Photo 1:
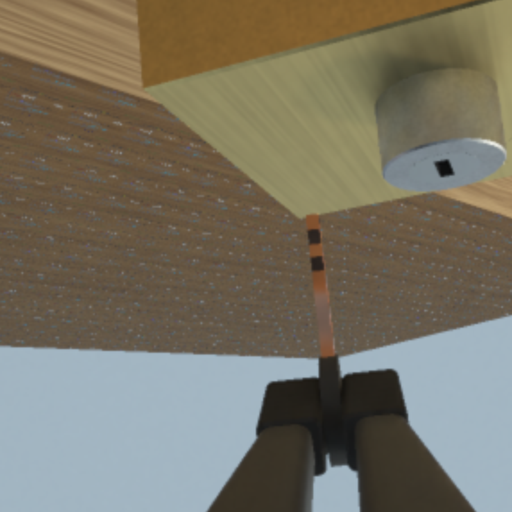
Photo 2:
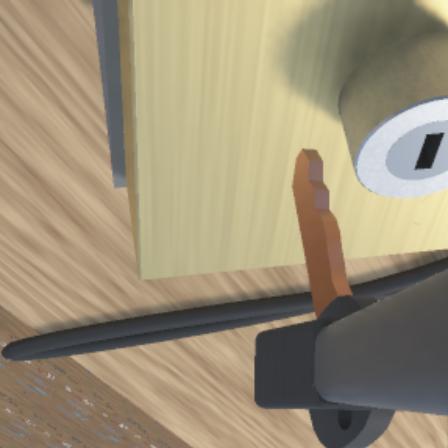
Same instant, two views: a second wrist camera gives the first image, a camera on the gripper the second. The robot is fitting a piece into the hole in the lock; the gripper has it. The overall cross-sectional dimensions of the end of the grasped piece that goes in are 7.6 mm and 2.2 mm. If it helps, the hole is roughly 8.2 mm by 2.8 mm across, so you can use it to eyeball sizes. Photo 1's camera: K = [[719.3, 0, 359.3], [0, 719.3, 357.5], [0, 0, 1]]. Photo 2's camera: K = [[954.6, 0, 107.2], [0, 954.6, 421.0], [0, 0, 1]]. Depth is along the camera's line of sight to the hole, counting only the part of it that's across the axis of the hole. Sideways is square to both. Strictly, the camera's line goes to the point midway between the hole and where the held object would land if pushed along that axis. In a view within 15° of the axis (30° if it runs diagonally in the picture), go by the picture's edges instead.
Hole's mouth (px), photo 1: (444, 168)
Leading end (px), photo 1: (312, 215)
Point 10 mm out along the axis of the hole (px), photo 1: (450, 219)
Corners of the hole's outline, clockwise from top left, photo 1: (433, 161), (448, 158), (454, 174), (440, 177)
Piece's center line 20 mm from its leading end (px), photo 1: (325, 326)
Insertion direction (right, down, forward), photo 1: [-0.11, -0.98, 0.14]
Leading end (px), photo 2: (306, 154)
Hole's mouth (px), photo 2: (428, 151)
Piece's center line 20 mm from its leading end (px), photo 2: (329, 274)
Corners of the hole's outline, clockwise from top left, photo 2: (426, 134), (444, 132), (431, 168), (413, 169)
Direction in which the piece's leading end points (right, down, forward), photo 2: [-0.08, -0.93, 0.37]
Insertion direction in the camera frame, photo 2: [-0.09, -0.89, 0.44]
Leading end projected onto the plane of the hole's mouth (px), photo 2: (295, 108)
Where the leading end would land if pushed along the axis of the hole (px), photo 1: (307, 169)

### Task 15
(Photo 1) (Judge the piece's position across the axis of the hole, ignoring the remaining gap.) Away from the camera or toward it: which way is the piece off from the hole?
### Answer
toward

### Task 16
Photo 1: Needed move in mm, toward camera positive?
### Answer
-8 mm

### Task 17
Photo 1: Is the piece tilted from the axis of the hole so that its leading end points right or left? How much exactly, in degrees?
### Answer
0 degrees

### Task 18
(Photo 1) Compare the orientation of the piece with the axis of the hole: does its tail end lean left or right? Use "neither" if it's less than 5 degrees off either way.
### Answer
neither

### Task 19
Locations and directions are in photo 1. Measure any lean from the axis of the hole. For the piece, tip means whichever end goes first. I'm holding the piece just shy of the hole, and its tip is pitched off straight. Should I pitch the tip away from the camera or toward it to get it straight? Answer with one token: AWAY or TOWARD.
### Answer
AWAY

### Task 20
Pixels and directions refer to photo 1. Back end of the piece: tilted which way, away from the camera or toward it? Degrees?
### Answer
Away from the camera, 5°

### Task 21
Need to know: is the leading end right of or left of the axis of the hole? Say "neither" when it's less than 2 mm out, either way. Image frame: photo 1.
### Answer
Left

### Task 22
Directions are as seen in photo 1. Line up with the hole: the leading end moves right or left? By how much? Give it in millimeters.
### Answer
25 mm right

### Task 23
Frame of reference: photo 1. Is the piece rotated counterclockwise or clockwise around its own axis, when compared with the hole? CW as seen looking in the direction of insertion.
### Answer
Clockwise

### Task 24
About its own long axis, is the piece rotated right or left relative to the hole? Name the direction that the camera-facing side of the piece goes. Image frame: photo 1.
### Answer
Right

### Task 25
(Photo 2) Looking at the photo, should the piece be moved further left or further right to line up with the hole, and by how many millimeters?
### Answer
Further right, 17 mm

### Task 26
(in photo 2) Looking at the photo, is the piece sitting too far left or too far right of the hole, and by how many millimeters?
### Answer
Too far left, 17 mm

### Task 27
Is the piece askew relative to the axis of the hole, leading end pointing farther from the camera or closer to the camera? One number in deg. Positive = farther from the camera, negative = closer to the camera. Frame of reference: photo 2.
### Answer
-4

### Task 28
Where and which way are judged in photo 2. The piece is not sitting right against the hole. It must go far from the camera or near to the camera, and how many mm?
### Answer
Far from the camera, by 20 mm.
